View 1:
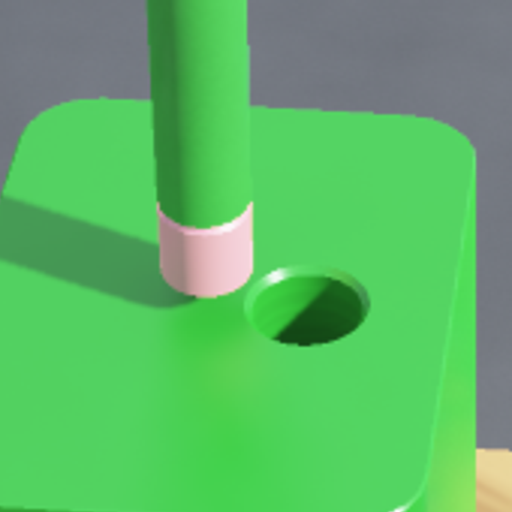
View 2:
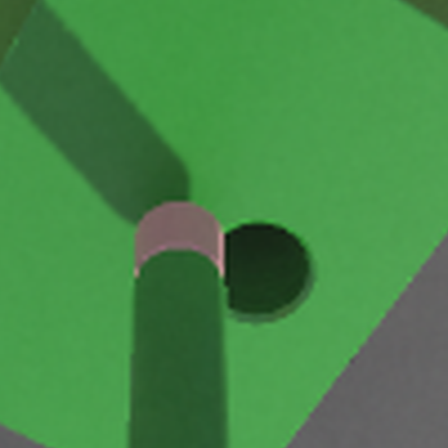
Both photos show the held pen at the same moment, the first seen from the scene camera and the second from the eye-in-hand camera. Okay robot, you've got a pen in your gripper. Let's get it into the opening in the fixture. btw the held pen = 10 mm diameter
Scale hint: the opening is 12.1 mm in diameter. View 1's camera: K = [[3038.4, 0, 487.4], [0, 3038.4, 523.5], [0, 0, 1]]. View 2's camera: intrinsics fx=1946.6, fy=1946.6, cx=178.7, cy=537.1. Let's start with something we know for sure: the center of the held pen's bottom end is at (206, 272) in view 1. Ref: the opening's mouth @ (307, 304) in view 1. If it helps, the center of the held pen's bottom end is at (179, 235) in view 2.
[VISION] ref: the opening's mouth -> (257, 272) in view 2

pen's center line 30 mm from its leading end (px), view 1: (198, 52)
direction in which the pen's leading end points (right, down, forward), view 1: [-0.04, 0.68, 0.73]
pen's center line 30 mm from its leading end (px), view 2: (179, 391)
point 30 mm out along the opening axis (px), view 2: (263, 412)
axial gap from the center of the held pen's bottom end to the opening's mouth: 3.1 mm
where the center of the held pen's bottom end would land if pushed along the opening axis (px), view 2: (179, 223)
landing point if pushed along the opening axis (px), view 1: (208, 293)
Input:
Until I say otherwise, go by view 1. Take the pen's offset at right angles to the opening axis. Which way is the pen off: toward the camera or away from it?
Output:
Away from the camera, 2.8 mm.
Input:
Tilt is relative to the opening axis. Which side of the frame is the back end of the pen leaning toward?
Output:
Right
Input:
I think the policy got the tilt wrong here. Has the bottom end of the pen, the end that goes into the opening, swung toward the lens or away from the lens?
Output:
away
